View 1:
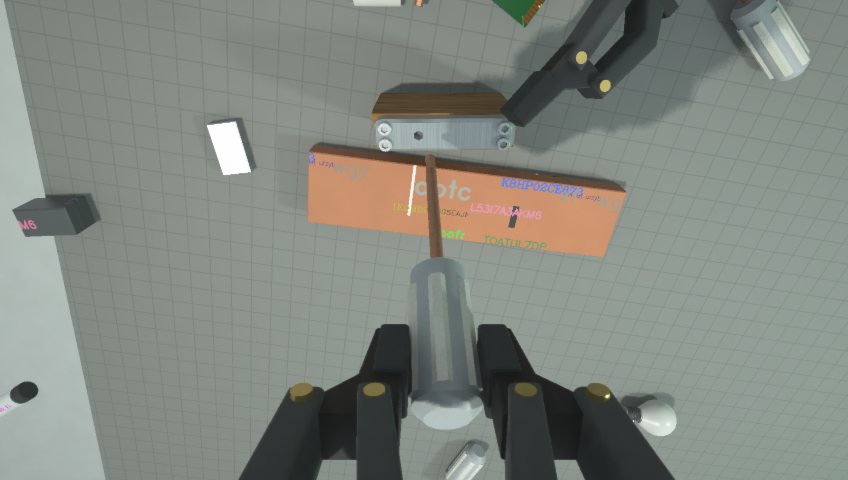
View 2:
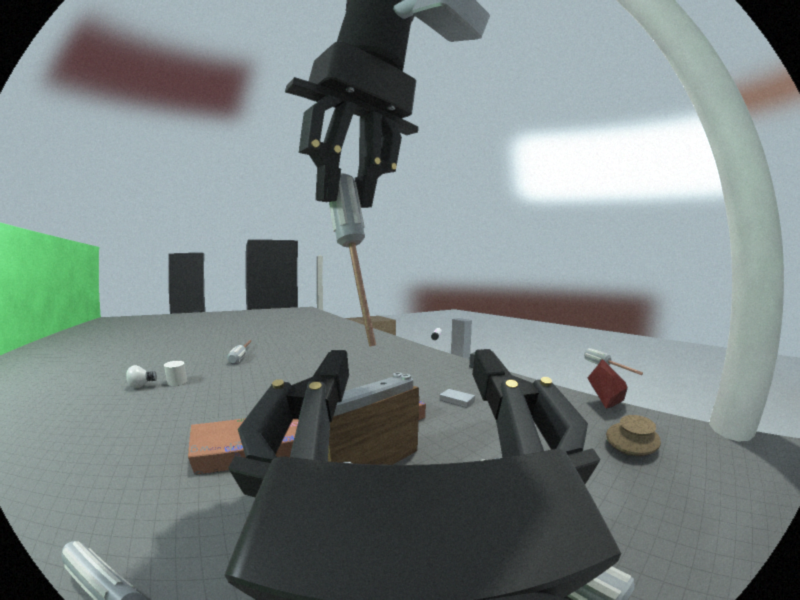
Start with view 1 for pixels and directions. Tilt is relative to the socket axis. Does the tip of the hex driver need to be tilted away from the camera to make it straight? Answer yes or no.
yes

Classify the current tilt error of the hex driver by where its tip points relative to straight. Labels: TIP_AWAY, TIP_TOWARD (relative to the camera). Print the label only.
TIP_TOWARD

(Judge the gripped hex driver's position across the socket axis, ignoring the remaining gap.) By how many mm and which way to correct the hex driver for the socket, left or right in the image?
5.1 mm left

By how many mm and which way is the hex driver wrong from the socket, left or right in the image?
5.1 mm right

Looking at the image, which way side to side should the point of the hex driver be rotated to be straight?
Right

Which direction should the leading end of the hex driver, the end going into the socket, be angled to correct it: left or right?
right
